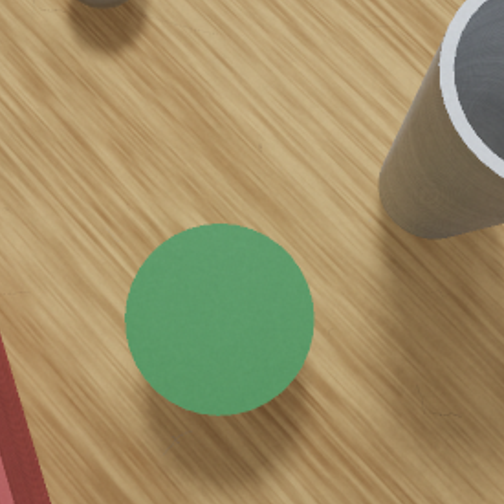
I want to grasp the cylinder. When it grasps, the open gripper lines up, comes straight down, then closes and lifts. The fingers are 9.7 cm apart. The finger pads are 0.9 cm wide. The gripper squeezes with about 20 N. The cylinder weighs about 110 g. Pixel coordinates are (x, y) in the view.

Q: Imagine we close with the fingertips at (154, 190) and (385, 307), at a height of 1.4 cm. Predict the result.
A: It slips out as the fingers close.
